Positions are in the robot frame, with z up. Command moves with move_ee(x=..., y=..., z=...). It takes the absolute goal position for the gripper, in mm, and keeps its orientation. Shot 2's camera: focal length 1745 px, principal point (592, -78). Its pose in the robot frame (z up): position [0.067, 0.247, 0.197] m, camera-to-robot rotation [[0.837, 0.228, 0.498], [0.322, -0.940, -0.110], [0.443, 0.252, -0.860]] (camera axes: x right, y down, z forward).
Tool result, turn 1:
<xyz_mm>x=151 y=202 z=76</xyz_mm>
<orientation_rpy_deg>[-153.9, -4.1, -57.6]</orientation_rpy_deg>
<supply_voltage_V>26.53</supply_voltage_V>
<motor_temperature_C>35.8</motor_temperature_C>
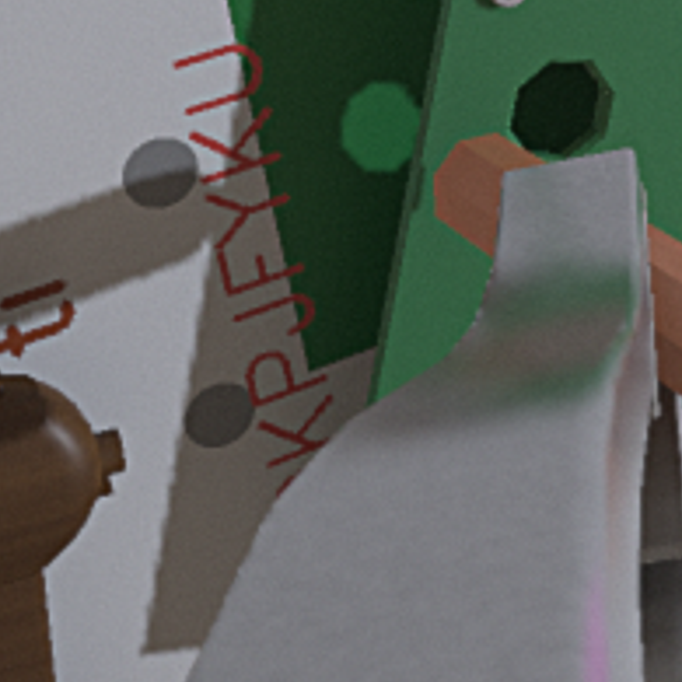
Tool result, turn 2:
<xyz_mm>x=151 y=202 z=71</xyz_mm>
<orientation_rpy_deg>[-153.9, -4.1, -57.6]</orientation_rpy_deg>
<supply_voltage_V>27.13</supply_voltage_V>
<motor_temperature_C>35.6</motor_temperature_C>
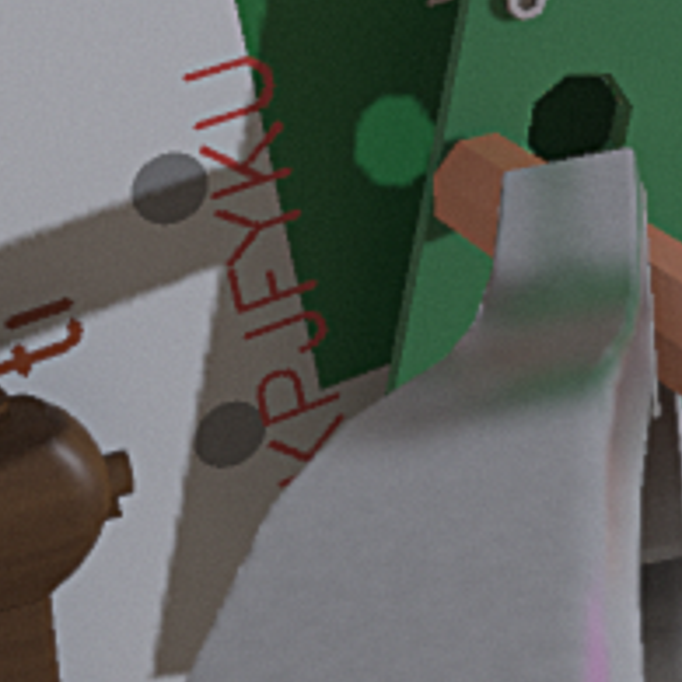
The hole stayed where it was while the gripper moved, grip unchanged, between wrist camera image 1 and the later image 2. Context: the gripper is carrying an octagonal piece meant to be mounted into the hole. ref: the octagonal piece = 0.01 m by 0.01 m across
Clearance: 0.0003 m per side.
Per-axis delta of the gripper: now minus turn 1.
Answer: x=0 y=0 z=-5
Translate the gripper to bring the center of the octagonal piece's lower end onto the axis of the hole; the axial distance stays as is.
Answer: move_ee(x=161, y=209, z=71)
